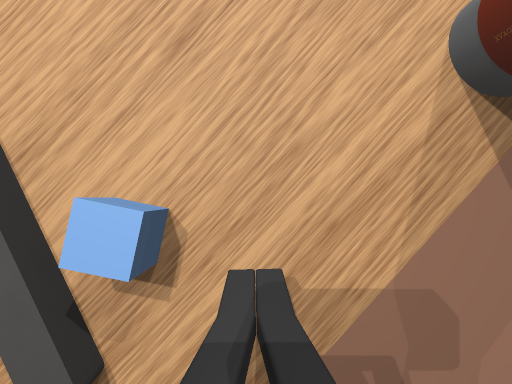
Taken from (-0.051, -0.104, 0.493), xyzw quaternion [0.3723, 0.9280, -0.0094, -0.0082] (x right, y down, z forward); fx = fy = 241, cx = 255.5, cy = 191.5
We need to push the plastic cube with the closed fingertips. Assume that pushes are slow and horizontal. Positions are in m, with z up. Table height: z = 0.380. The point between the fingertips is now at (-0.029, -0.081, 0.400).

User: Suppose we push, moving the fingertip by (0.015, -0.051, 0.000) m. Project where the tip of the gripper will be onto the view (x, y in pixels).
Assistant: (135, 210)

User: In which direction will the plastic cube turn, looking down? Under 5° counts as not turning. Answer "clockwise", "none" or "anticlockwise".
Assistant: anticlockwise

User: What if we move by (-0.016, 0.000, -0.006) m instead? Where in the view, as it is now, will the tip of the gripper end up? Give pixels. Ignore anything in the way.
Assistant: (283, 248)

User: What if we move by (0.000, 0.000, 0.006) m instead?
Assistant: (255, 286)

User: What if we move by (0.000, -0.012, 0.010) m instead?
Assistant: (230, 263)
